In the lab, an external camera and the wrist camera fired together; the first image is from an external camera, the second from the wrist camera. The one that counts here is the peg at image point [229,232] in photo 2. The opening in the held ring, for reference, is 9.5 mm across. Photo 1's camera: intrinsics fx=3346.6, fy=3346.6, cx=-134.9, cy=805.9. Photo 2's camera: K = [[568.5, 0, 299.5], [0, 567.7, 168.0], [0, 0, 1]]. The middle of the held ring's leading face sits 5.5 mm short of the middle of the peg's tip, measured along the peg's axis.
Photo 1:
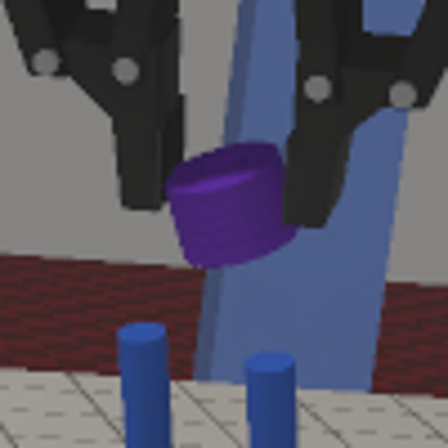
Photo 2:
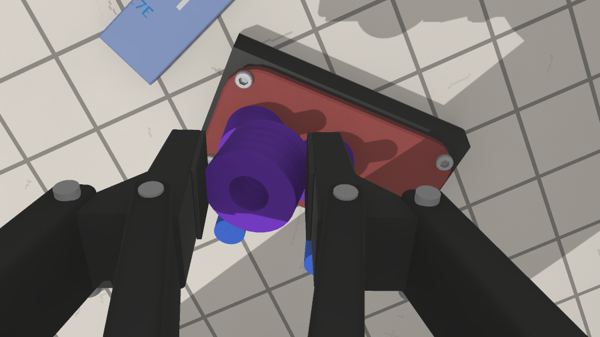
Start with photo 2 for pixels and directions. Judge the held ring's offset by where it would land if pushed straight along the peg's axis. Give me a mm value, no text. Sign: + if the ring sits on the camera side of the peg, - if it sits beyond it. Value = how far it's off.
30.9
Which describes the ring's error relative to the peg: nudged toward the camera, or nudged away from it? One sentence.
It's nudged toward the camera.
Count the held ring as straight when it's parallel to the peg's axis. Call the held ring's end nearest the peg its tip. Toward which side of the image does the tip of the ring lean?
Right
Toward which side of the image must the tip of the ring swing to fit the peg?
Left
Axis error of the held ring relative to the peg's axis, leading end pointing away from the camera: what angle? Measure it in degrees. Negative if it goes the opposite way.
-3
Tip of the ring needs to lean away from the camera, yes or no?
Yes
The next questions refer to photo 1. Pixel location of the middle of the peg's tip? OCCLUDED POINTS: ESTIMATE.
(141, 332)
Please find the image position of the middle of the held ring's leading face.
(241, 242)
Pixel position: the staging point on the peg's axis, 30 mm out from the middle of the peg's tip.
(131, 175)
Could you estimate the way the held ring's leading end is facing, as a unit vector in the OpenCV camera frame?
[0.30, 0.84, 0.46]
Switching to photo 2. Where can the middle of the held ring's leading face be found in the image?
(269, 158)
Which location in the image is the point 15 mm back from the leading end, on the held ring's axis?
(248, 193)
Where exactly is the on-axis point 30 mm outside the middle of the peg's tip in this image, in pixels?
(208, 312)
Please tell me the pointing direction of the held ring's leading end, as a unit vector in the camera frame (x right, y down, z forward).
[0.27, -0.53, 0.80]
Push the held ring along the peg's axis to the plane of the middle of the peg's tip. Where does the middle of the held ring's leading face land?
(271, 147)
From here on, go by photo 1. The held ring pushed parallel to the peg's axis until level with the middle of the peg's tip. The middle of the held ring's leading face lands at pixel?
(243, 270)
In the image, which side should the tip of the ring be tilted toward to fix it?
Left
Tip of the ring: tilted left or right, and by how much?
Right by 12°
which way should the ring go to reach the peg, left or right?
left
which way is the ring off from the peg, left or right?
right
